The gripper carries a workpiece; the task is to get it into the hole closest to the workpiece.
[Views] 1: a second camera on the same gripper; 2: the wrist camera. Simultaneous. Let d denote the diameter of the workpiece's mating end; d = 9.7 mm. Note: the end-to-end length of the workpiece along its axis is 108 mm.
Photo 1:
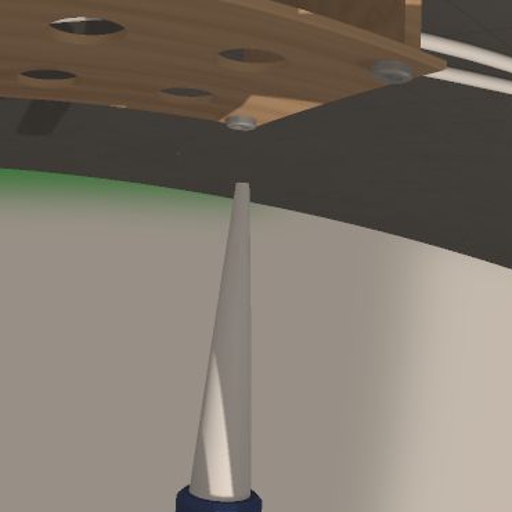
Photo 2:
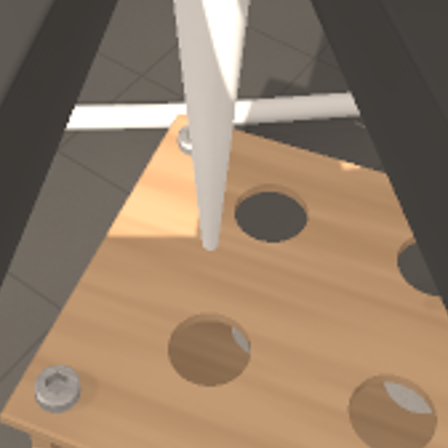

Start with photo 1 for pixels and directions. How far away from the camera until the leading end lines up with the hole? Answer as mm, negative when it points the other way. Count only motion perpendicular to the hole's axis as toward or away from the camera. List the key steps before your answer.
Photo 1: leading end at (242, 183), hole at (251, 61)
Photo 2: leading end at (210, 244), hole at (209, 348)
Let g be the gap along the axis, d the offset away from photo 1's camera, and s the offset to the right in photo 1
s ≈ -0.1 mm
In photo 1 it looks 18.6 mm out along the axis: 0.94 g + 0.33 d = 18.6
In photo 2 it looks 12.0 mm out along the axis: 0.59 g + 0.8 d - 0.07 s = 12.0
Solving: g = 19.6 mm, d = 0.5 mm
=> -0.5
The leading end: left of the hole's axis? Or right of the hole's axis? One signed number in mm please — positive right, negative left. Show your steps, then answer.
Leading end at (242, 183), hole at (251, 61)
Gap along the axis ≈ 19.5 mm
Pushed straight in, it lands at (250, 62)
Its miss has a component of 0.4 px left
Scale that way ≈ 6.8 px/mm
Offset = 0.4 / 6.8 = 0.1 mm
=> -0.1
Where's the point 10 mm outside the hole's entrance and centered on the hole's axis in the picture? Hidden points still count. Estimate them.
(247, 122)
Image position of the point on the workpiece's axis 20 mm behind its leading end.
(233, 314)
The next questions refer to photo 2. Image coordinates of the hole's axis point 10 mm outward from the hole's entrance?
(209, 298)
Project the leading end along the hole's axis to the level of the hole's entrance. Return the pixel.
(209, 345)
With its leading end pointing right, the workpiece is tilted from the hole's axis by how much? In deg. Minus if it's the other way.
0
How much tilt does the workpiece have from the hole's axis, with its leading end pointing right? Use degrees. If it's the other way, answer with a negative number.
0
